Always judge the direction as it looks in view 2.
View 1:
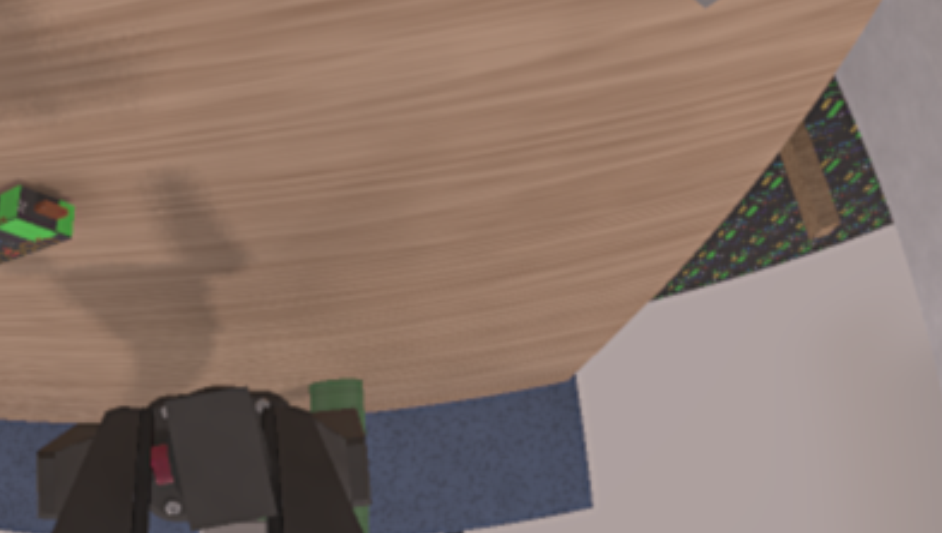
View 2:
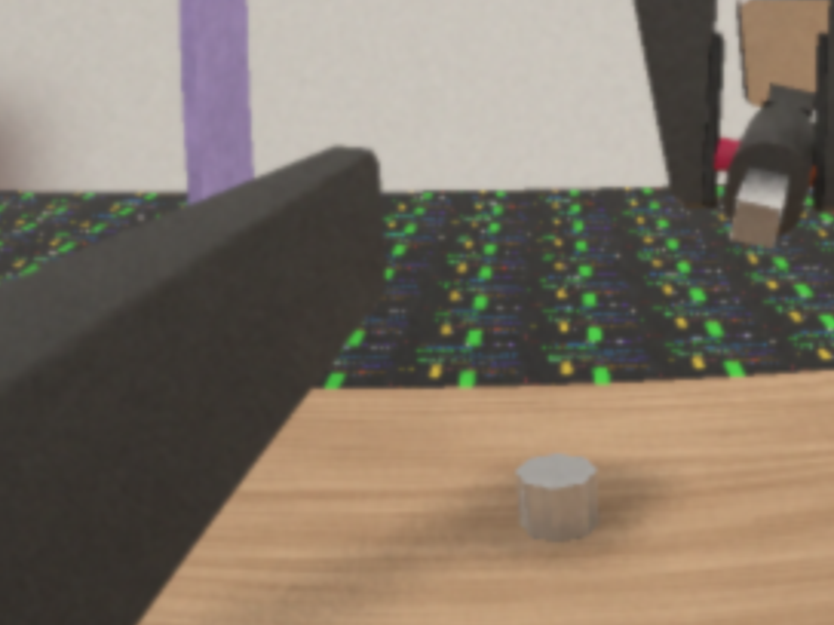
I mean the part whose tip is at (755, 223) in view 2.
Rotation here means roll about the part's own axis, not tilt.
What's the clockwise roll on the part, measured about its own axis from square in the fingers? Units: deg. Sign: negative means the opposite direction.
+11
